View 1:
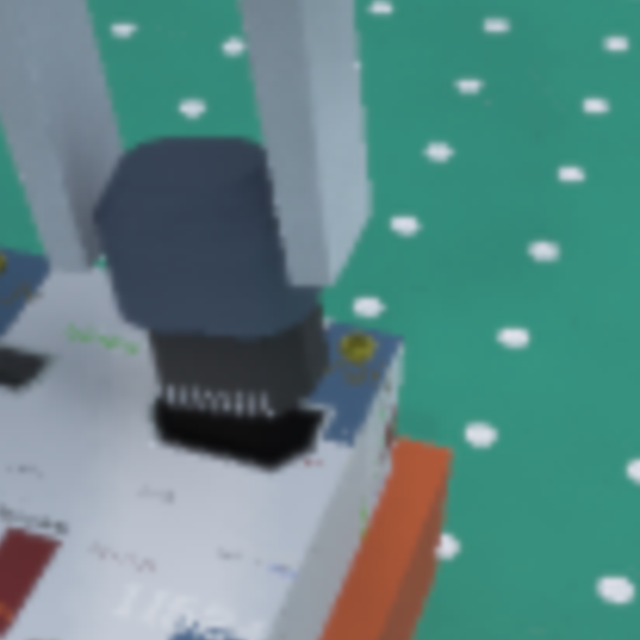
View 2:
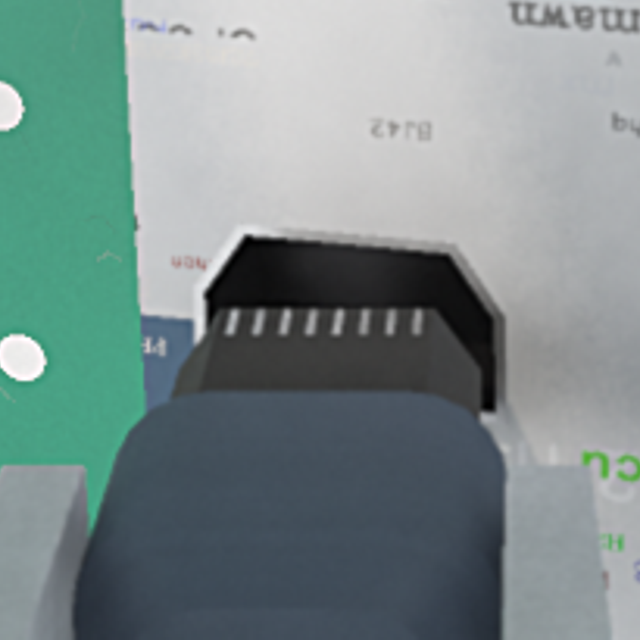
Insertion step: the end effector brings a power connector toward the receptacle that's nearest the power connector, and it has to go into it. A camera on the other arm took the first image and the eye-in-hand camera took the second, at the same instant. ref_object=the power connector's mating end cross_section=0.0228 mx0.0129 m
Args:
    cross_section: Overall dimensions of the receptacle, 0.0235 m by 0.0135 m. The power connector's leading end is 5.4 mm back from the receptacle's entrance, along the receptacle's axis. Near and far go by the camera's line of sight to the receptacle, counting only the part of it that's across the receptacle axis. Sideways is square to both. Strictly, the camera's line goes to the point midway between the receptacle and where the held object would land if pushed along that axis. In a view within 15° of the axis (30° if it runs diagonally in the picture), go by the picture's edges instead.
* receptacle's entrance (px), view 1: (232, 423)
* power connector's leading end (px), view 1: (237, 384)
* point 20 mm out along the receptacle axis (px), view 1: (232, 310)
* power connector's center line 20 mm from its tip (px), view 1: (211, 262)
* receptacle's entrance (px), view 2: (348, 321)
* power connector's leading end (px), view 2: (330, 383)
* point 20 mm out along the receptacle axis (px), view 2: (270, 462)
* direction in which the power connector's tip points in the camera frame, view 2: [0.00, -0.28, 0.96]
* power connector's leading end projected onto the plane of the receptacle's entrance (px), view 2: (349, 347)
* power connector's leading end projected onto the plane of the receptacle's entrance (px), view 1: (237, 412)

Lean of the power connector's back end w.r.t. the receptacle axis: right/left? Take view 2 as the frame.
right

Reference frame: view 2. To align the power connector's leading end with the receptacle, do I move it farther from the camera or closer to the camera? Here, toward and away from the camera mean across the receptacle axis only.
closer

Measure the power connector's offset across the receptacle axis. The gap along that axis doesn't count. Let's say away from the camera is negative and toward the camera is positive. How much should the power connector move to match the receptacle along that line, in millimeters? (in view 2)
+2.0 mm
